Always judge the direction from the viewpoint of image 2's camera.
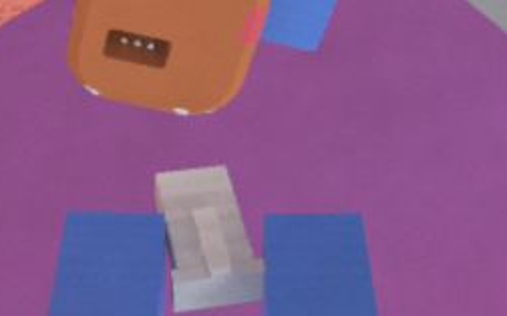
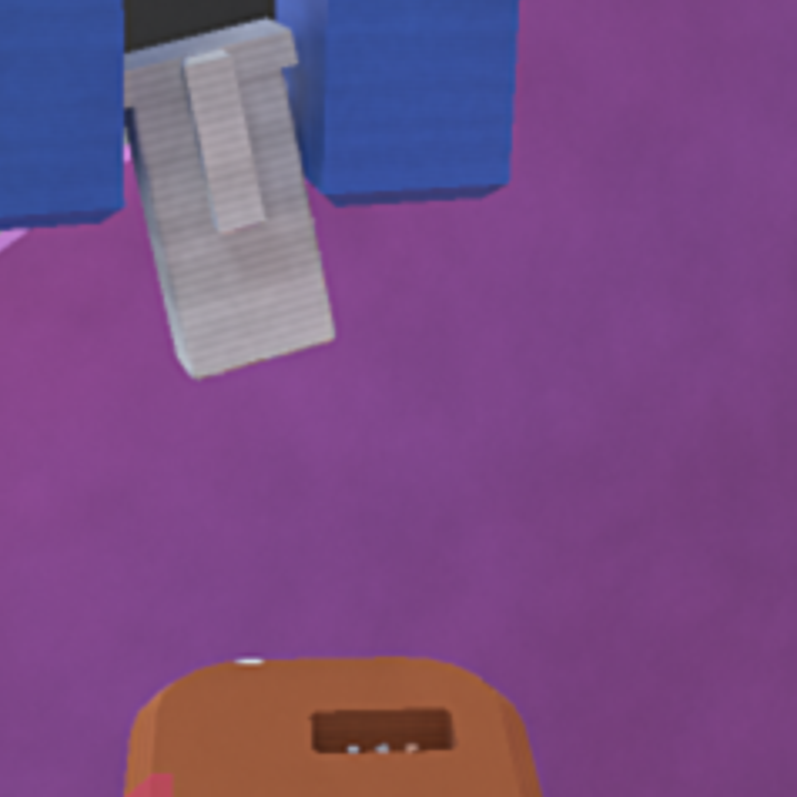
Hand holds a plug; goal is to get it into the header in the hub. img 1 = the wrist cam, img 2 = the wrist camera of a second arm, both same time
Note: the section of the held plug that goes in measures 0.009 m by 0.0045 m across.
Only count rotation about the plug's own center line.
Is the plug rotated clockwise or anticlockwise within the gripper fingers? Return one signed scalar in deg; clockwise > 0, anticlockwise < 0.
0
